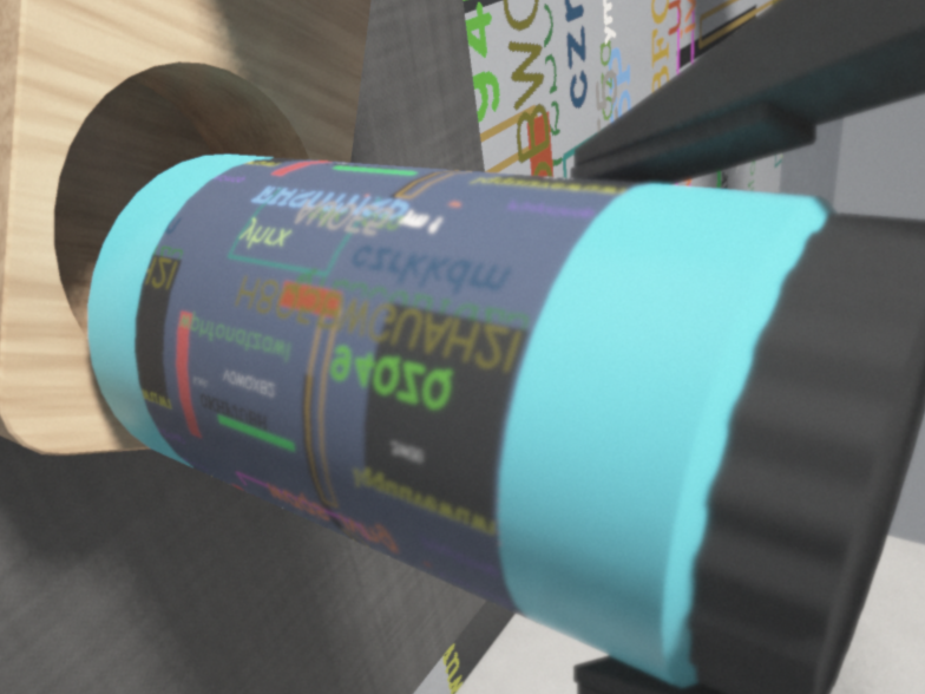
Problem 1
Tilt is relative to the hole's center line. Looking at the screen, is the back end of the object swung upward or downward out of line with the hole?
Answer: downward
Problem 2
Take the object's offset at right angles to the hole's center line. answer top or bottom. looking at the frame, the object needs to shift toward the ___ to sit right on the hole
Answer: top
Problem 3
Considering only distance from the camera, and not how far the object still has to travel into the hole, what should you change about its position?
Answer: Move it closer to the camera
